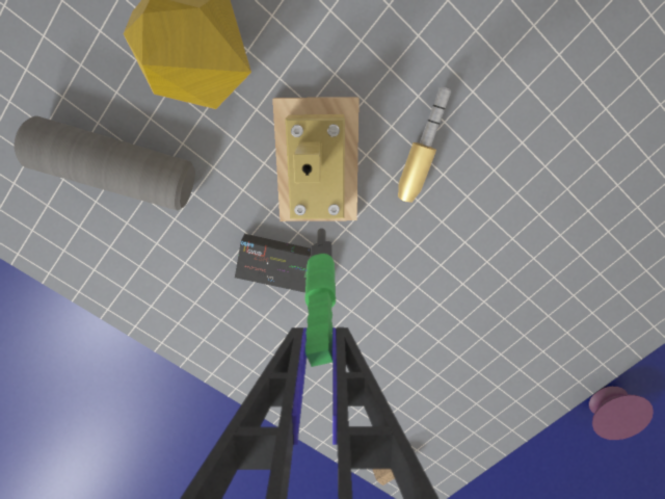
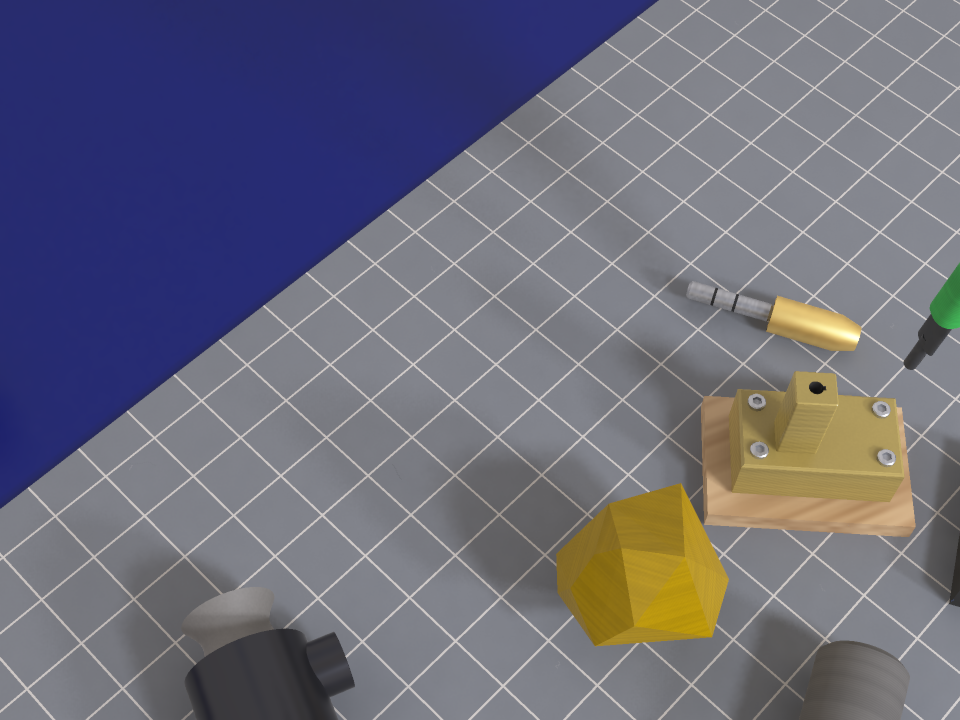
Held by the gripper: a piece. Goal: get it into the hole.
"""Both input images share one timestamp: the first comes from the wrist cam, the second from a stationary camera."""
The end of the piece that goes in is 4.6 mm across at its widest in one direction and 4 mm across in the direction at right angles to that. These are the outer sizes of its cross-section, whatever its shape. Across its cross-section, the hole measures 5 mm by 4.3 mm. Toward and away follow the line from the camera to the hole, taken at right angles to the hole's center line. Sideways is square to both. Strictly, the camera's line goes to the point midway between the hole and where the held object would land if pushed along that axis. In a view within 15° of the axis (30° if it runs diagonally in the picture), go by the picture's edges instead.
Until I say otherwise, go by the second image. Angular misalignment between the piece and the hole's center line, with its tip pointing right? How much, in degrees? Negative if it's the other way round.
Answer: -5

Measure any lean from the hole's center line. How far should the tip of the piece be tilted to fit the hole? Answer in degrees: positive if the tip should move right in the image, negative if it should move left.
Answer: +5°

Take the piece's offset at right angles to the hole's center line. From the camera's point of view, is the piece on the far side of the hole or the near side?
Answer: The far side

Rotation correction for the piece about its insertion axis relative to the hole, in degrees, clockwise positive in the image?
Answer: +15

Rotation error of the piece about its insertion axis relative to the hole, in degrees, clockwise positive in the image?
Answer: -15

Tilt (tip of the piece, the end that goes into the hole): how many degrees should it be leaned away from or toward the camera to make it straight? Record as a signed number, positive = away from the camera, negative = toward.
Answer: 3°
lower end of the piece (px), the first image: [321, 232]
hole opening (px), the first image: [307, 168]
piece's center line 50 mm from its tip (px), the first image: [320, 302]
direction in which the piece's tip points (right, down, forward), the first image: [-0.01, -0.50, 0.87]
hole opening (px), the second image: [816, 387]
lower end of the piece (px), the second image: [909, 364]
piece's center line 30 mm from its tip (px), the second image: [952, 306]
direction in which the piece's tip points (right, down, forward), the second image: [-0.12, 0.53, 0.84]
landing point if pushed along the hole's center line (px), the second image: [903, 376]
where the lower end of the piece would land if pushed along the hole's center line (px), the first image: [321, 226]
